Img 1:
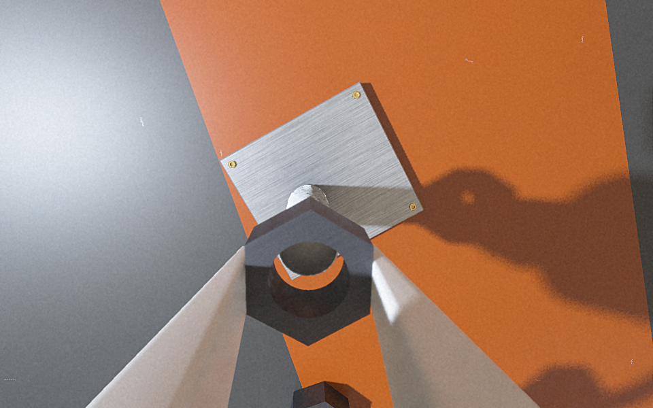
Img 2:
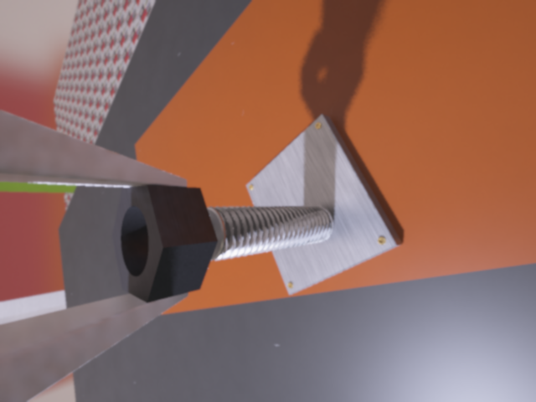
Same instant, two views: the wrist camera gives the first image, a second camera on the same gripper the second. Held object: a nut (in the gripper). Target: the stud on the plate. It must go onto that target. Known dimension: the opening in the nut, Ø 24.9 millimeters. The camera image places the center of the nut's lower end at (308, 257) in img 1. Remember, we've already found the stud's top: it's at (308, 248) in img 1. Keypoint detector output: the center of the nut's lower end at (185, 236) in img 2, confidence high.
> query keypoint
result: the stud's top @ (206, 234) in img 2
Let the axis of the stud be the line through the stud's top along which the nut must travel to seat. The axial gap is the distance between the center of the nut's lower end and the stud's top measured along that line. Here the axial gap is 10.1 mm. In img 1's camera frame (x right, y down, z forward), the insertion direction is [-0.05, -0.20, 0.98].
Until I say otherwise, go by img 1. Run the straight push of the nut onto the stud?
Yes. It's lined up and straight, so guide it straight on.

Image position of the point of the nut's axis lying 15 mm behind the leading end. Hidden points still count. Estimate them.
(309, 273)

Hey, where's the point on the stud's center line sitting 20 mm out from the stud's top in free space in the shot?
(308, 267)

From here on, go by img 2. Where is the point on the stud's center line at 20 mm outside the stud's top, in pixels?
(162, 238)

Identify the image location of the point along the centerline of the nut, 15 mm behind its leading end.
(148, 239)

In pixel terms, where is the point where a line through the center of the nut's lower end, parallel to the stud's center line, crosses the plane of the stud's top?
(206, 234)

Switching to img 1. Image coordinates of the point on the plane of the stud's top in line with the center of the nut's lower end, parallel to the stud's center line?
(308, 248)

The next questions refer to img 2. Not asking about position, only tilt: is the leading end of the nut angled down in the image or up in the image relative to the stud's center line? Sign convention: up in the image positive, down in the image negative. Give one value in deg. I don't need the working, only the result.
0.0
